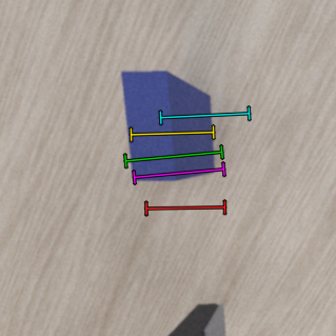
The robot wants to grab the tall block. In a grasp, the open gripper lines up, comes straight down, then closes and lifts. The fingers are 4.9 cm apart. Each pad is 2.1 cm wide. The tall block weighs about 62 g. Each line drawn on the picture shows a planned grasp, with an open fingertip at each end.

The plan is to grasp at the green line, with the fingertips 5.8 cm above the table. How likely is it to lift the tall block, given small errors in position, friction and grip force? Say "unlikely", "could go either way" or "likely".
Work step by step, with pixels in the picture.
Open fingertips: (125, 161) and (221, 152)
Way in: clear.
The fingers overlap it by 1.0 cm from their tips.
Width at the pads: 2.1 cm
Once gripped, the pads press on it head-on.
Weight: about 62 g
Center of mass: (177, 132), 1.4 cm horizontally from the middle of where it's gripped
The pads can hold that.
Answer: likely
